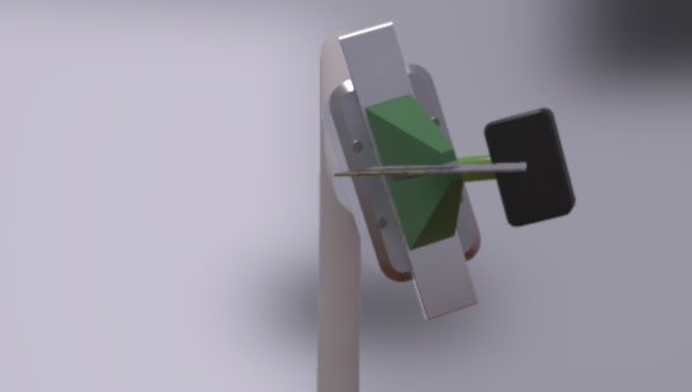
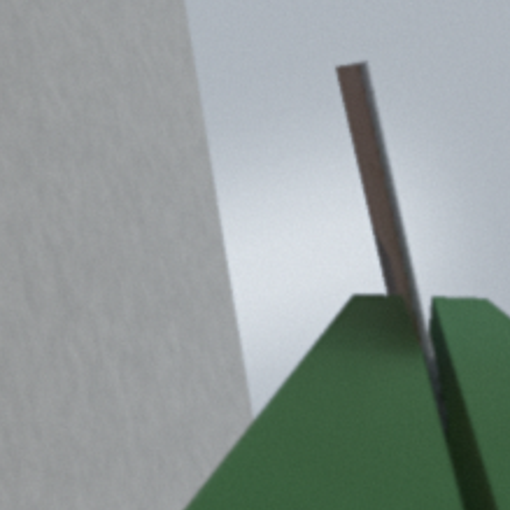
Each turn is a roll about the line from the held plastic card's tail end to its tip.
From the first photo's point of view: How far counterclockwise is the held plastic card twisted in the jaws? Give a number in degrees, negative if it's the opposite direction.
-15

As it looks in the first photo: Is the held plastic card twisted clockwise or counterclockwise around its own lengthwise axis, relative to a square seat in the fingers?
Clockwise

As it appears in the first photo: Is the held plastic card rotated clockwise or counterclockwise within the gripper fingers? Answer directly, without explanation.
Clockwise
